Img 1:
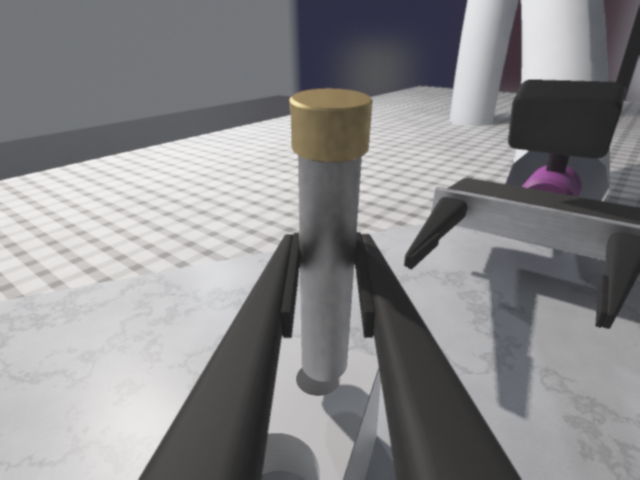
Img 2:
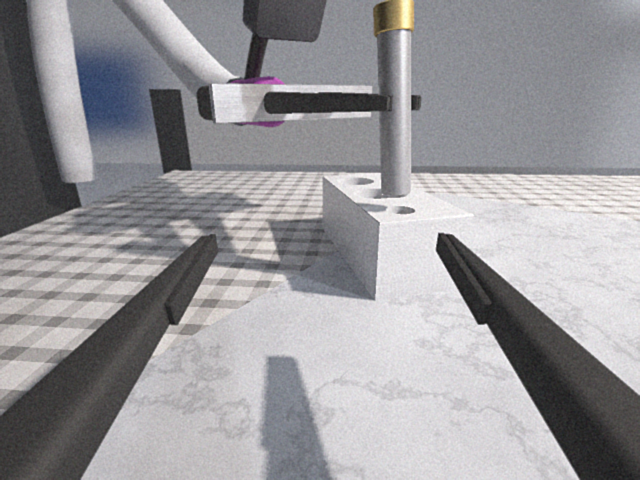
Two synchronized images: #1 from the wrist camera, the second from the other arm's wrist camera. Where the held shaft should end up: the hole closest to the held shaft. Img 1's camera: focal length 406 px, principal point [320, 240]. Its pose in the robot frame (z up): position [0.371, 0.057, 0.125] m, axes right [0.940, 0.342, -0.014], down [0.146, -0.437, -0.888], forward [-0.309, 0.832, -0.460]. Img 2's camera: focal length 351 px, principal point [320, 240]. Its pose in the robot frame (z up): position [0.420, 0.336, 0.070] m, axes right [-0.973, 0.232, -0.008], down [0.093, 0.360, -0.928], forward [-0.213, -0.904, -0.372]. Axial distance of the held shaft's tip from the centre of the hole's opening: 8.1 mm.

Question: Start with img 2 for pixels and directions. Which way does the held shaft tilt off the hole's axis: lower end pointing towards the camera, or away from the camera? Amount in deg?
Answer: Towards, 3 degrees

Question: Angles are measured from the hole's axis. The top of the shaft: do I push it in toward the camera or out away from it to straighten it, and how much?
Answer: In toward the camera, 3 degrees

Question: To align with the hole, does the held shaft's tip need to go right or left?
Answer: Right

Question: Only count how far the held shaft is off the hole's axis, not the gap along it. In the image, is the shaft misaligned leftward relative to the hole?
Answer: Yes

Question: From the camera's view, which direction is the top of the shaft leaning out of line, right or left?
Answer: Left

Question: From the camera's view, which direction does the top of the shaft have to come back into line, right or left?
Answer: Right

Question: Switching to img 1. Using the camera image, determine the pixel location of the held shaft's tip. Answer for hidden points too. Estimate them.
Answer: [324, 366]

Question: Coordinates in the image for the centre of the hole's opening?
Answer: [318, 377]

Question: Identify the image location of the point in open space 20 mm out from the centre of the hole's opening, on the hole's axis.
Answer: [317, 335]

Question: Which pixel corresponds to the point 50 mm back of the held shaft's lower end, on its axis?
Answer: [327, 250]

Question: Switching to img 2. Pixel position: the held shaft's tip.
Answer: [395, 195]

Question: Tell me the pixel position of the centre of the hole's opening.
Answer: [400, 209]

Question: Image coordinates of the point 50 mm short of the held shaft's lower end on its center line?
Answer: [394, 100]

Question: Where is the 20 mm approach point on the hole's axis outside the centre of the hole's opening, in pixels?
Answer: [403, 174]

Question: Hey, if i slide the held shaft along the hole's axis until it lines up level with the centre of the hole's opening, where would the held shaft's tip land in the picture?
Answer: [394, 209]

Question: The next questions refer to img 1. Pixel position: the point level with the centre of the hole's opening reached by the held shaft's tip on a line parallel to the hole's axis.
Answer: [324, 382]

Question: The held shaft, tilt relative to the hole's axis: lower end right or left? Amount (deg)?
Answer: Left, 1 degree

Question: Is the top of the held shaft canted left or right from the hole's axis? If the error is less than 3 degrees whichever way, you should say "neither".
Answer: neither
